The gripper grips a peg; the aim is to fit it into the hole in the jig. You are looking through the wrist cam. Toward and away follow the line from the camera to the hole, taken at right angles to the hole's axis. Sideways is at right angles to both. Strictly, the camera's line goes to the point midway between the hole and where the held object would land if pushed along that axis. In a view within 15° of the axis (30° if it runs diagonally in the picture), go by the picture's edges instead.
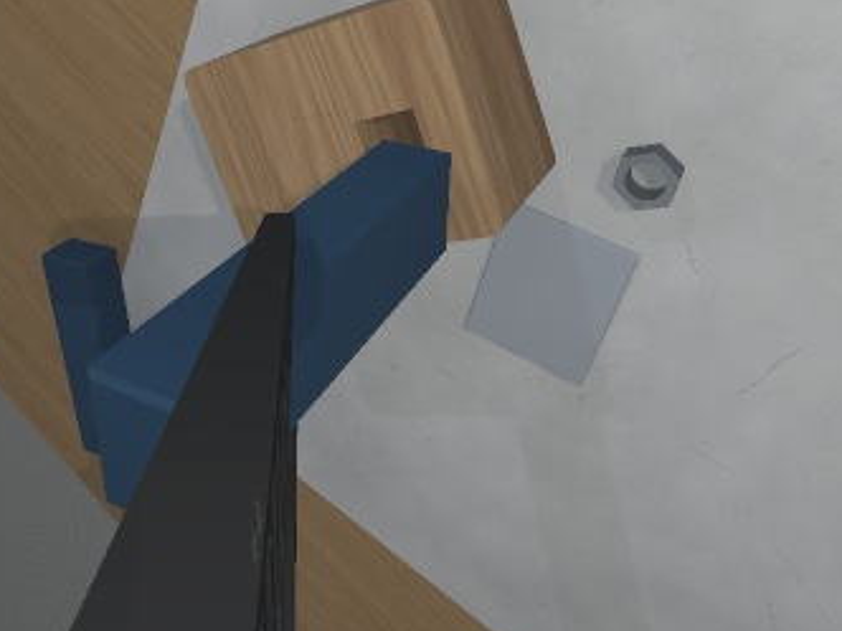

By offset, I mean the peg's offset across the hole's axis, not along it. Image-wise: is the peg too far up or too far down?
Too far down
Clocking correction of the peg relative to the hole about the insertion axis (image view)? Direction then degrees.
CCW 22.7 deg
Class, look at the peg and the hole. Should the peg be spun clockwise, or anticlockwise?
anticlockwise
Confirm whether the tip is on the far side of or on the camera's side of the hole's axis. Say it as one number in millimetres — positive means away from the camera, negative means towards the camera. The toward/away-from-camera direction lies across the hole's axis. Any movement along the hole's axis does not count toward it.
-2.7
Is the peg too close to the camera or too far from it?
Too close
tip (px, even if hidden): (417, 193)
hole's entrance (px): (398, 163)
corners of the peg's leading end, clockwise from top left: (390, 143), (448, 155), (443, 242), (387, 228)
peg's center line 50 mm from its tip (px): (320, 285)
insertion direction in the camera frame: [0.50, -0.34, 0.80]
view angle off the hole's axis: 33.7°
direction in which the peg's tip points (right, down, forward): [0.49, -0.35, 0.80]
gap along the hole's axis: 6.6 mm
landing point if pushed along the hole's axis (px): (427, 183)
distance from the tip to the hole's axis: 9.4 mm
